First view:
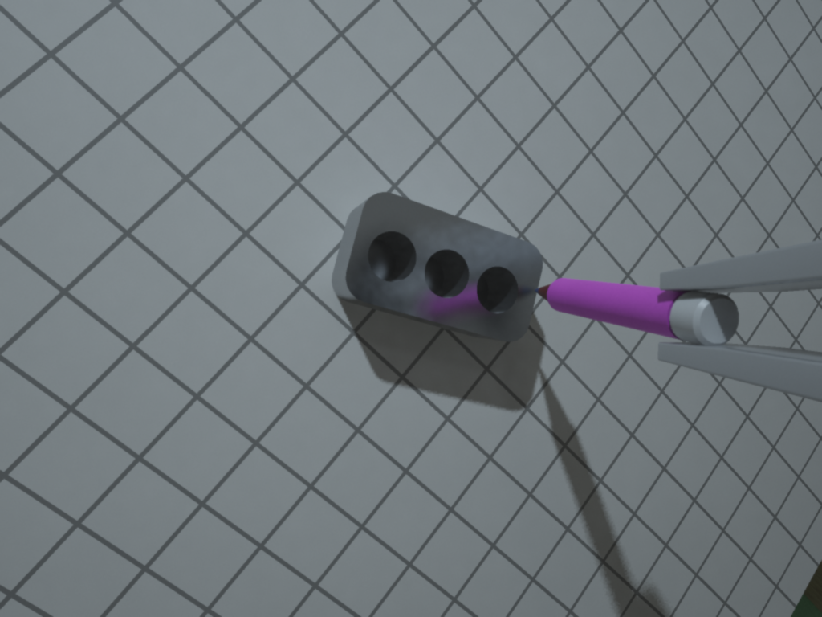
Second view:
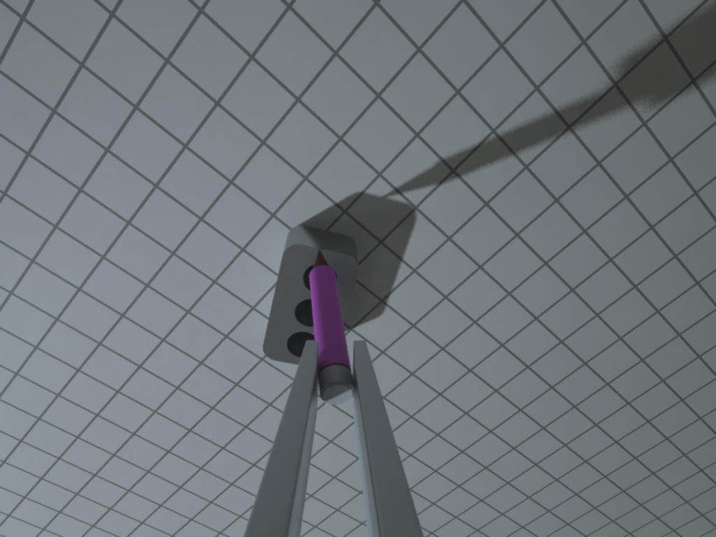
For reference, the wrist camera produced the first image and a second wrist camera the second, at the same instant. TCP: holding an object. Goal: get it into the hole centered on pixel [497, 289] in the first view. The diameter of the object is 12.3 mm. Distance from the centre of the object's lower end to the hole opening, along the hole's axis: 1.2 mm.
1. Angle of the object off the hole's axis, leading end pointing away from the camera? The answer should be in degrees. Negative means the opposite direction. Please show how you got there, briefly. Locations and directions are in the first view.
Leading end at (536,290)
50 mm back along its center line: (608,302)
If it were straight, that would be at (627,287)
The difference has a component of 17.9 px nearer to the camera
At about 2.63 px/mm, that's 17.9 / 2.63 = 6.8 mm
Its tail end leans asin(6.8 / 50) = 8° that way, so its leading end points further from the camera
Final answer: 8
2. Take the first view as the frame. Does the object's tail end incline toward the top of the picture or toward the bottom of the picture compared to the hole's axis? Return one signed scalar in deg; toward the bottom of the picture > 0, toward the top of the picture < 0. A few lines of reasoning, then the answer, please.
Leading end at (536,290)
50 mm back along its center line: (608,302)
If it were straight, that would be at (627,287)
The difference has a component of 14.7 px toward the bottom of the picture
At about 3.26 px/mm, that's 14.7 / 3.26 = 4.5 mm
Its tail end leans asin(4.5 / 50) = 5° that way, so its leading end points toward the top of the picture
Final answer: 5
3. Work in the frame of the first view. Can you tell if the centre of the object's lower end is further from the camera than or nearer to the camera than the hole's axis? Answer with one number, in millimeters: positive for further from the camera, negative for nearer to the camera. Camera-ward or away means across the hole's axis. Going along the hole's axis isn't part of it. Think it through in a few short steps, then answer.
The first view: leading end at (536,290), hole at (497,289)
The second view: leading end at (319,251), hole at (320,279)
Let g be the gap along the axis, d the offset away from the first view's camera, and s the offset downward in the first view
s ≈ 1.0 mm
In the first view it looks 15.2 mm out along the axis: 0.49 g + 0.87 d = 15.2
In the second view it looks -14.1 mm out along the axis: 0.48 g - 0.87 d - 0.12 s = -14.1
Solving: g = 1.3 mm, d = 16.8 mm
Final answer: 16.8
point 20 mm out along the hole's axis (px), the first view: (525,288)
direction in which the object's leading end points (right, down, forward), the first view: [-0.21, -0.11, 0.97]
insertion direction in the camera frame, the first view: [-0.34, -0.01, 0.94]
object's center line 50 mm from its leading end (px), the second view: (327,314)
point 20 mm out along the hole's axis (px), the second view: (318,298)
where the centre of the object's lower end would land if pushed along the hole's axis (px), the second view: (319,250)
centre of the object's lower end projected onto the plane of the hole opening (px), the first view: (534,290)
